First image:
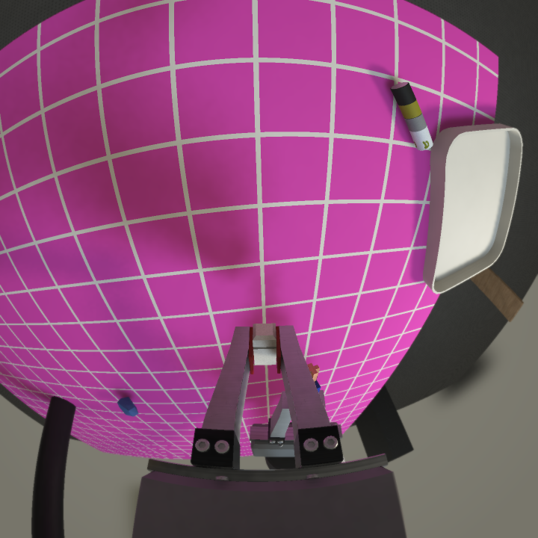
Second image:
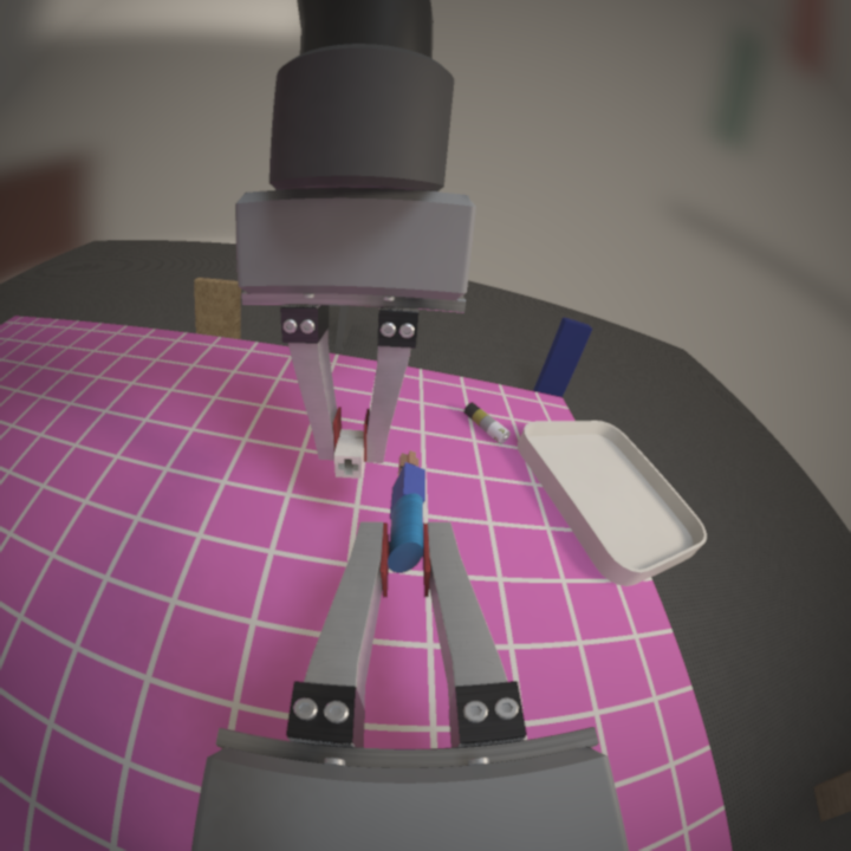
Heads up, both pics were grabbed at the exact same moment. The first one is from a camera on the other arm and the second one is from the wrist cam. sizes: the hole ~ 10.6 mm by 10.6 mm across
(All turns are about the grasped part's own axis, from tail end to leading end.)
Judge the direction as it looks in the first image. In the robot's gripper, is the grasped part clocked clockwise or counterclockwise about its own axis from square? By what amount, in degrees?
23° counterclockwise
